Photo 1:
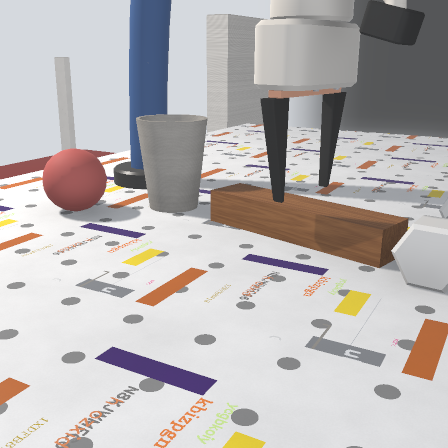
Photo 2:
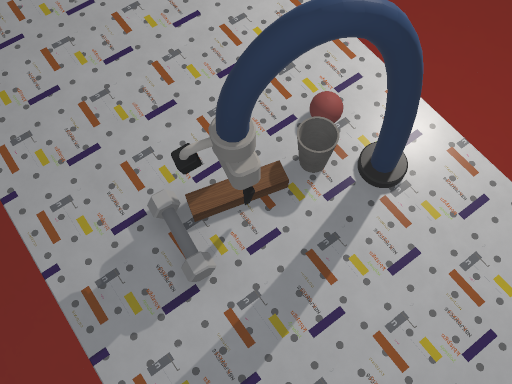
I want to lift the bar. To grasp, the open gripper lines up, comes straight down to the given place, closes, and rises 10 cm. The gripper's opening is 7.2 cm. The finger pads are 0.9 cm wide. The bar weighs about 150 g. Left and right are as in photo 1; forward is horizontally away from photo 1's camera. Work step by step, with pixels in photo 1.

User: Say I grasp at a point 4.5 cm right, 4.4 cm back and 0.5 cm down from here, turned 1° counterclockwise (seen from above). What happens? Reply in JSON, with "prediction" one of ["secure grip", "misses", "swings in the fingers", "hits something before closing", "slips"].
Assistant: Open fingertips: [345, 223] and [382, 204]
Their height above the table: 3.4 cm
Way in: clear.
Between the pads: nothing. They close 0.3 cm short of it.
Answer: {"prediction": "misses"}
